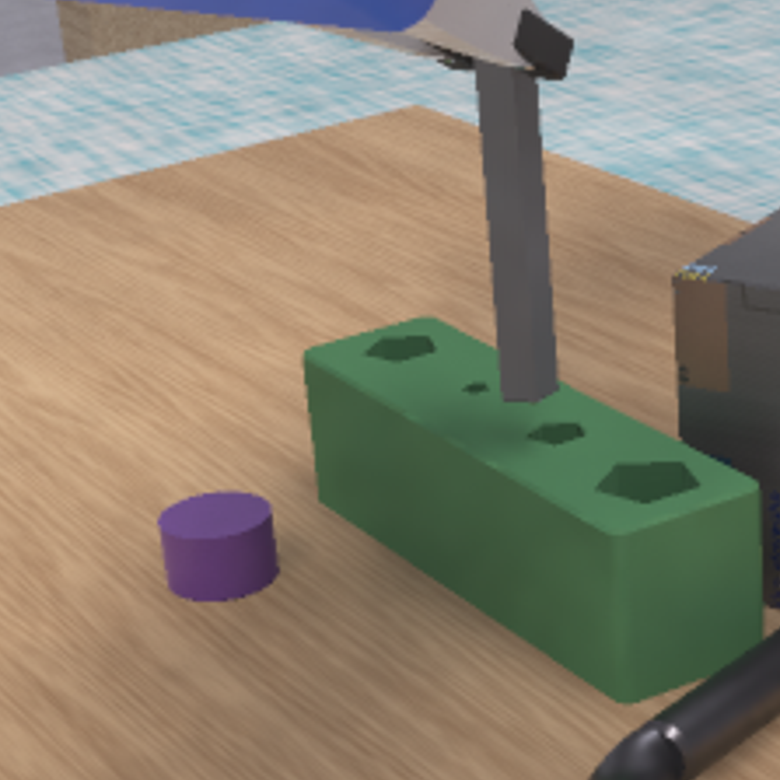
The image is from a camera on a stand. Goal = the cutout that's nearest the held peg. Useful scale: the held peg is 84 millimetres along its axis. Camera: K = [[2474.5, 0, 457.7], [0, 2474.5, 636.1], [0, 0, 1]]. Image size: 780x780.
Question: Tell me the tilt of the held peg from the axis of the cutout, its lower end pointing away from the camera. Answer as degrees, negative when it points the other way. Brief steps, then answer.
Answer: If it were straight, the held peg would be seen about 68° from end-on
It's seen about 68° from end-on
Its tail end leans 68 - 68 = 0°
=> 0

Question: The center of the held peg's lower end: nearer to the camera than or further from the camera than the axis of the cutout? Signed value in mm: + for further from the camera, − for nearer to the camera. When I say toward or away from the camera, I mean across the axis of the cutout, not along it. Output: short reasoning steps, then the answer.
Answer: Lower end at (527, 394), cutout at (557, 432)
Gap along the axis ≈ 10.1 mm
Pushed straight in, it lands at (531, 444)
Its miss has a component of 9.9 px nearer to the camera
Scale that way ≈ 2.03 px/mm
Offset = 9.9 / 2.03 = 4.9 mm
=> -4.9

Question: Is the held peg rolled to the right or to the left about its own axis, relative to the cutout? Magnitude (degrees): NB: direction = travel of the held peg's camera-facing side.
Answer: right, 22°
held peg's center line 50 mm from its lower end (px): (507, 131)
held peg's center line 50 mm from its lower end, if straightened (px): (507, 131)
